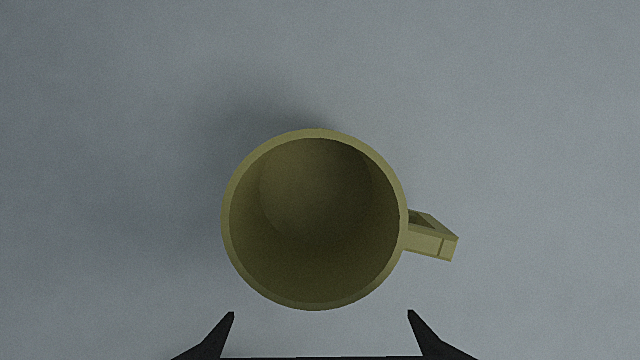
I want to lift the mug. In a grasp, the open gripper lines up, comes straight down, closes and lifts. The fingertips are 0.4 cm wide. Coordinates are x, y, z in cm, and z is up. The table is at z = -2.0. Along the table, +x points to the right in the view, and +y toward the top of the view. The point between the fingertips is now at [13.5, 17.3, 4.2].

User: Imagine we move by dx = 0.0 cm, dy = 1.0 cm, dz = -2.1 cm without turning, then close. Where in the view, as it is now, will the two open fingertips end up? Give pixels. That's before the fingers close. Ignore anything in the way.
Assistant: [243, 275] and [398, 273]

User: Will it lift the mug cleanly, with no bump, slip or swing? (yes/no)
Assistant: no

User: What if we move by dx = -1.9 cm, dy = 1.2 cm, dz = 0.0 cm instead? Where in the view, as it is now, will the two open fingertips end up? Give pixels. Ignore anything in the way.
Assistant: [191, 289] and [366, 288]

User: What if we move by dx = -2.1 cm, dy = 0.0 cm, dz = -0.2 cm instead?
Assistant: [191, 311] and [362, 310]
